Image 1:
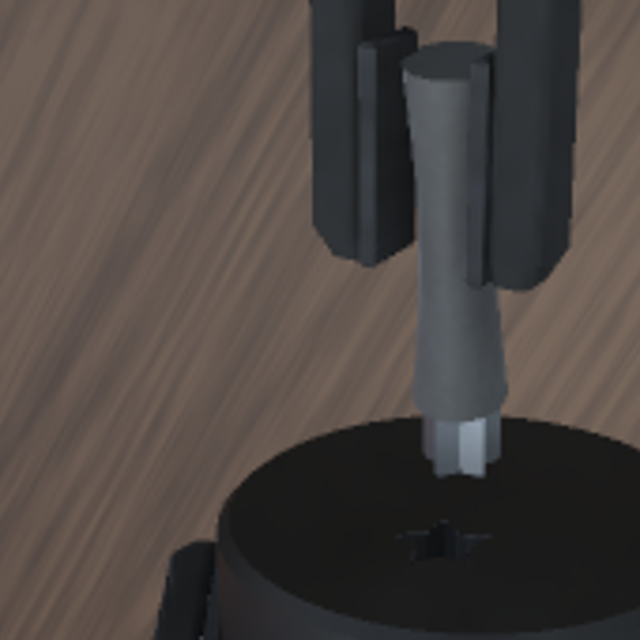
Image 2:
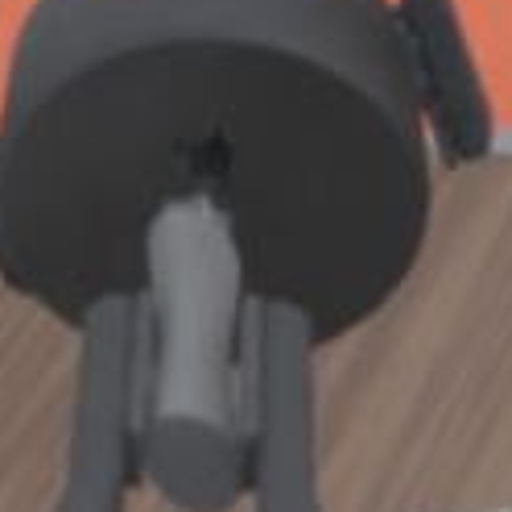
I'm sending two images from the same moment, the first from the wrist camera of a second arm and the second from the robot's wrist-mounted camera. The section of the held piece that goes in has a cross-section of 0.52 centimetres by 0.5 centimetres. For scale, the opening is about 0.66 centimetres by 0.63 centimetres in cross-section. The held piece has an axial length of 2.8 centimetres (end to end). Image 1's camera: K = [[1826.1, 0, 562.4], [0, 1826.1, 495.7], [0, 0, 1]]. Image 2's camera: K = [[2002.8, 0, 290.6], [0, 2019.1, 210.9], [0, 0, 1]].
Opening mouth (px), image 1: (441, 543)
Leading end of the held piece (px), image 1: (461, 463)
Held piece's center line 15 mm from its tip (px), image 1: (457, 256)
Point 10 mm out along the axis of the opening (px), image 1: (444, 412)
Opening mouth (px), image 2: (210, 161)
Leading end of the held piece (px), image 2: (194, 215)
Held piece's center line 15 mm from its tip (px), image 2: (194, 342)
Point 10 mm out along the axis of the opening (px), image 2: (207, 241)
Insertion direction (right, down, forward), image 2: [-0.01, -0.63, 0.77]
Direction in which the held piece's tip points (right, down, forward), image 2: [-0.04, -0.61, 0.79]
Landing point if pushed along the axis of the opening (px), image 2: (196, 167)
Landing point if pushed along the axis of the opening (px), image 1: (459, 543)
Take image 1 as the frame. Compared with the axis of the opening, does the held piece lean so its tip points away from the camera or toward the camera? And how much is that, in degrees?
1 degree away
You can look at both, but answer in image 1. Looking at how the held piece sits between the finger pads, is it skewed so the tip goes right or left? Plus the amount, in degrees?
2 degrees right
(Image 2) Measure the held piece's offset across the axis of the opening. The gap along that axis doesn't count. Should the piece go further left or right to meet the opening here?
right
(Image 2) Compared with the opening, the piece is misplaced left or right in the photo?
Left
